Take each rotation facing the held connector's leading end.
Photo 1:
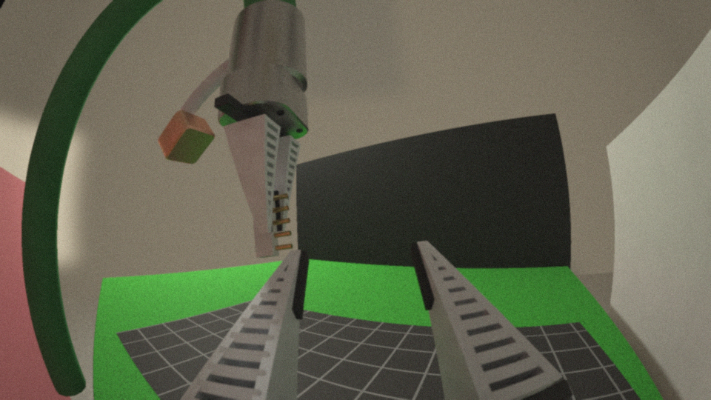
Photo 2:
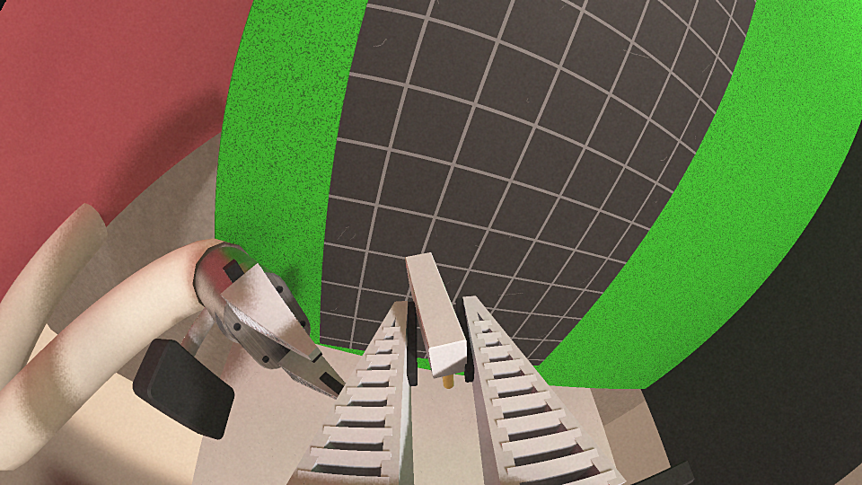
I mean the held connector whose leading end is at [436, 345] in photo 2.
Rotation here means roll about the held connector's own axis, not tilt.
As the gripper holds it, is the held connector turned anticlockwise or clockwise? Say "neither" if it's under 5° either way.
clockwise
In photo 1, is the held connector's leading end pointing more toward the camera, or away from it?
toward
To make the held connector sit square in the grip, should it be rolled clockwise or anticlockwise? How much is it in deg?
anticlockwise, 10°
